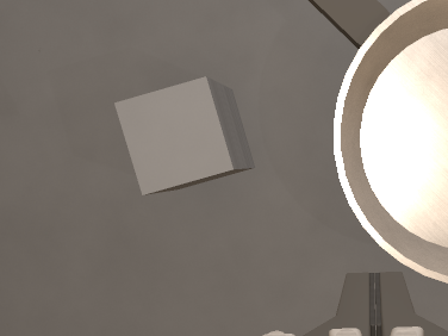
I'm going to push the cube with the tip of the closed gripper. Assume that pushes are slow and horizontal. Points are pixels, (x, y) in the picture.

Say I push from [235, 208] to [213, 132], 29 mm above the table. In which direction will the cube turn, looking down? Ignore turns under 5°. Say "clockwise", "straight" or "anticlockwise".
anticlockwise

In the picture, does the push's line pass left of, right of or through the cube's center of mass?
Right of it

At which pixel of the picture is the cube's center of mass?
[190, 138]

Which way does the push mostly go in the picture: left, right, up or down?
up
